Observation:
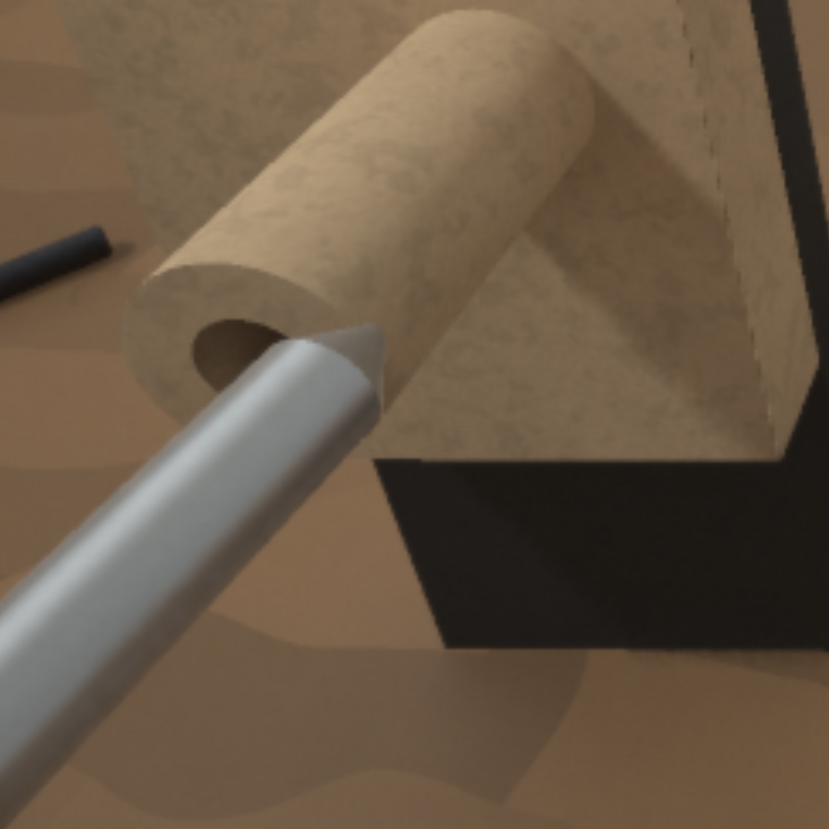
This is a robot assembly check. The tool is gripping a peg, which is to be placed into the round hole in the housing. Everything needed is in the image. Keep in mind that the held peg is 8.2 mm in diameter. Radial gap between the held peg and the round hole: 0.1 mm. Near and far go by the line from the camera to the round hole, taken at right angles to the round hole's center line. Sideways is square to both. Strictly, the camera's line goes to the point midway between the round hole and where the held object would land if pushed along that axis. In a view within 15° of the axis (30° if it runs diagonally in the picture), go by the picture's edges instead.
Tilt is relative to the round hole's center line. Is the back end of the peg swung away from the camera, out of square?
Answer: Yes
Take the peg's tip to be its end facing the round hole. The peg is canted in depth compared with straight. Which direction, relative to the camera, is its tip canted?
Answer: Toward the camera
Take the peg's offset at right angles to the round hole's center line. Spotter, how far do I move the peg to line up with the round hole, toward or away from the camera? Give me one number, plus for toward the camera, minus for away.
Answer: -10.4 mm
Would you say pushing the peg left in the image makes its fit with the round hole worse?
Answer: No
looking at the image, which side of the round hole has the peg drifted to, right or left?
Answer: right
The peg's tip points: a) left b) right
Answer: b
